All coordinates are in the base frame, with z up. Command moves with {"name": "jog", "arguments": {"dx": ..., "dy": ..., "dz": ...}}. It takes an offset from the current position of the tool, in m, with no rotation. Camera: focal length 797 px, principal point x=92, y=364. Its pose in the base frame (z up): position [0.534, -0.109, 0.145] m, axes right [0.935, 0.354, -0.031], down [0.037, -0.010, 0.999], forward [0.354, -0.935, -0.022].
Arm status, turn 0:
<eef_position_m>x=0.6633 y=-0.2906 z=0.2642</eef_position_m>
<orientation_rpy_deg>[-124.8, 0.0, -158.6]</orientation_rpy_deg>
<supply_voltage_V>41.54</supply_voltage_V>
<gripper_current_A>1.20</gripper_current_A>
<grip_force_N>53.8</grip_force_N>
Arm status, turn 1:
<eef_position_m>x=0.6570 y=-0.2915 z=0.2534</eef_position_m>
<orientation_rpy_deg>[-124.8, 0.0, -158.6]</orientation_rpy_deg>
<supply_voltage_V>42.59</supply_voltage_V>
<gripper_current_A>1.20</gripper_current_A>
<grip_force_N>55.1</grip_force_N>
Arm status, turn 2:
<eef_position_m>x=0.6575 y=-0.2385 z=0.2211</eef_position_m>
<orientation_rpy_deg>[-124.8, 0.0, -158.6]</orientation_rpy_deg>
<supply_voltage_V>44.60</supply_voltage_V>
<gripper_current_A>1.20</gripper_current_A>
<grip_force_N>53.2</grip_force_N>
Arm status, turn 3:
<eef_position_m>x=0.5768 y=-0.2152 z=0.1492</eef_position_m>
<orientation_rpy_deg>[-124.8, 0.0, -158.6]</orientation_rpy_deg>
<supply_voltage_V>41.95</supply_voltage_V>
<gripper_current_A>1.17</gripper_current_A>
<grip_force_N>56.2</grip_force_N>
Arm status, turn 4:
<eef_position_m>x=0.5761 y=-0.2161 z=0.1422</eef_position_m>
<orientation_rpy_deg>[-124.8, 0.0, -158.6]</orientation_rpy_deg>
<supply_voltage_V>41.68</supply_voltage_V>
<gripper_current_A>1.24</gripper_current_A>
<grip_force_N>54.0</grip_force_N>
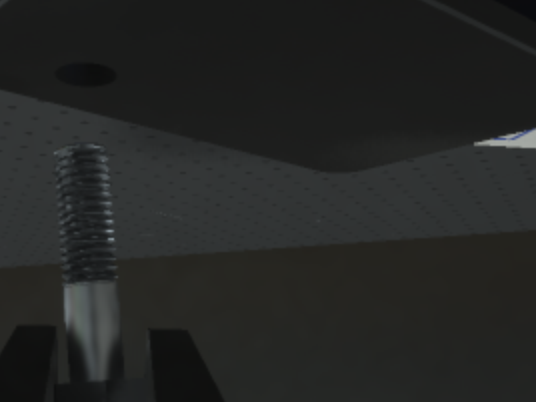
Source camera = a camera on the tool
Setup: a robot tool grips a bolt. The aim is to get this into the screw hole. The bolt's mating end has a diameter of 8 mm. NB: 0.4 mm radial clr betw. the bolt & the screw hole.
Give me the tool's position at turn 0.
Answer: x=0.6633 y=-0.2906 z=0.2642
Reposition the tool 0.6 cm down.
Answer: {"name": "jog", "arguments": {"dx": 0.0000, "dy": 0.0000, "dz": -0.0060}}
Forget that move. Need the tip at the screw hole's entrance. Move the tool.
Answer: {"name": "jog", "arguments": {"dx": 0.0004, "dy": 0.0002, "dz": -0.0107}}
